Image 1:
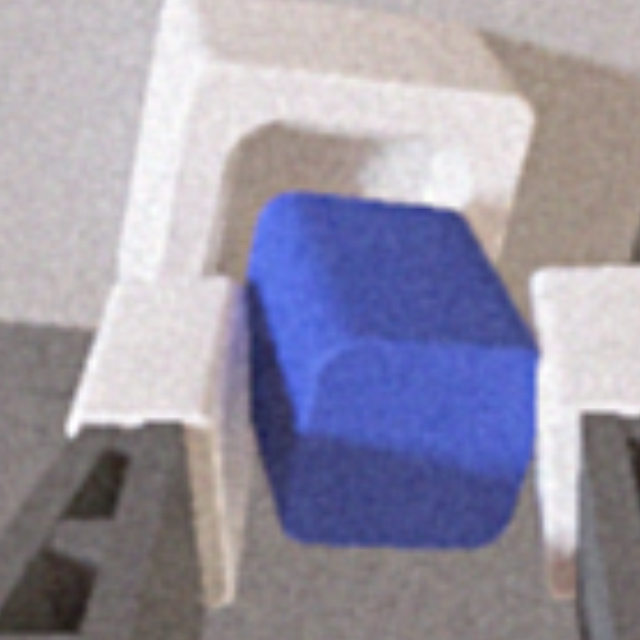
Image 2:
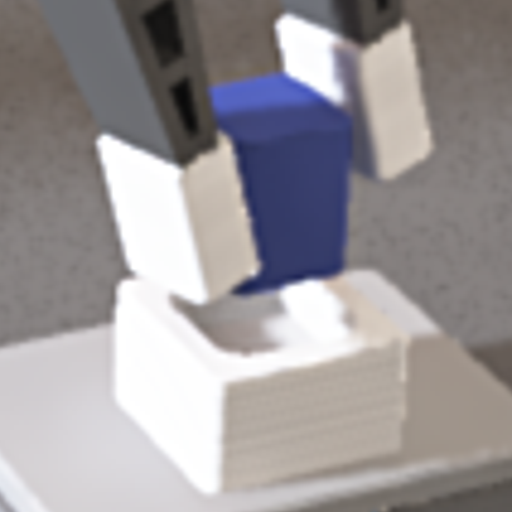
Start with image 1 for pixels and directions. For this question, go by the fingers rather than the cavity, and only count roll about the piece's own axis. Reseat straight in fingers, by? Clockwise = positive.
-15°
